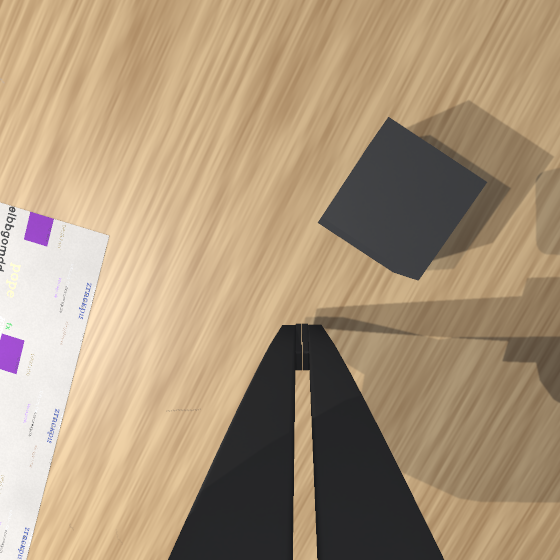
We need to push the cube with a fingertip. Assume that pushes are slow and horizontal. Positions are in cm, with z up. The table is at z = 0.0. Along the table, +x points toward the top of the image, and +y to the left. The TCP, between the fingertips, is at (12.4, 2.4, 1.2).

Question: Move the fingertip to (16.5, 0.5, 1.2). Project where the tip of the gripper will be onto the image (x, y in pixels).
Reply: (353, 222)

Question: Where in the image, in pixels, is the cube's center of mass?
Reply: (391, 205)

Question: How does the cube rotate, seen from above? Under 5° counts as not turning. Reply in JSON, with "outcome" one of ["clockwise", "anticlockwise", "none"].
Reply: {"outcome": "clockwise"}
